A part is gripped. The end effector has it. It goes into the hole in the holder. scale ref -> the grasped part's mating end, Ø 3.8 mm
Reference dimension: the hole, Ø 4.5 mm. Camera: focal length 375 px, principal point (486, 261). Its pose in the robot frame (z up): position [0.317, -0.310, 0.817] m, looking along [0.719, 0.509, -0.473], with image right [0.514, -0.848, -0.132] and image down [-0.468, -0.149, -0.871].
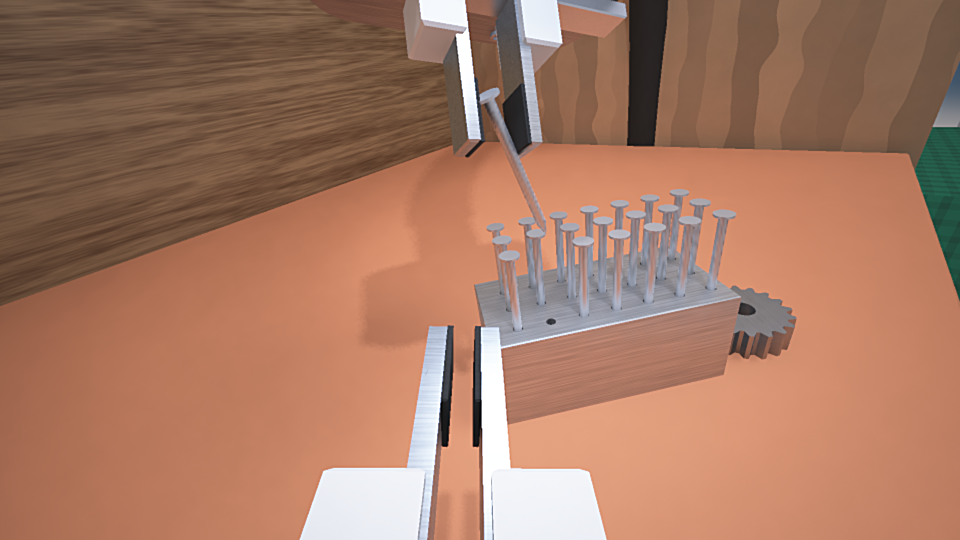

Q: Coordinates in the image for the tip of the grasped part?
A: (545, 233)

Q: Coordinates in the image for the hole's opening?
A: (551, 321)

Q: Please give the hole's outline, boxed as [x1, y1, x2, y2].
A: [546, 318, 556, 324]

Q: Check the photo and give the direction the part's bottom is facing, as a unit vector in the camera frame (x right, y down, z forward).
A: [0.41, 0.70, 0.58]

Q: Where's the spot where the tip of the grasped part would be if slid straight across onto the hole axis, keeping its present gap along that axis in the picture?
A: (545, 233)

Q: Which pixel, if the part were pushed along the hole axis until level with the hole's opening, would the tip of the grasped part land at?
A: (551, 322)

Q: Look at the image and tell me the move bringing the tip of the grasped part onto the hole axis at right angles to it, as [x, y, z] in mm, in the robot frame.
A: [0.2, 0.2, 0.0]

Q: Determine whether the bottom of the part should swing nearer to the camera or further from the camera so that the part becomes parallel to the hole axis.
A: Nearer

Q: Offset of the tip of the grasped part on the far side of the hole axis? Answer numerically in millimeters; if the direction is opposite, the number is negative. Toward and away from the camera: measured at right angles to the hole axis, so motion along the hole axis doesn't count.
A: -0.2

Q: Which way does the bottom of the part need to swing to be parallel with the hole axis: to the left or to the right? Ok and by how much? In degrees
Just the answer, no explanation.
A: Left, 16 degrees

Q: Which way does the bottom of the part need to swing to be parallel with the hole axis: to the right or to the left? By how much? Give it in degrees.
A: Left, 16 degrees
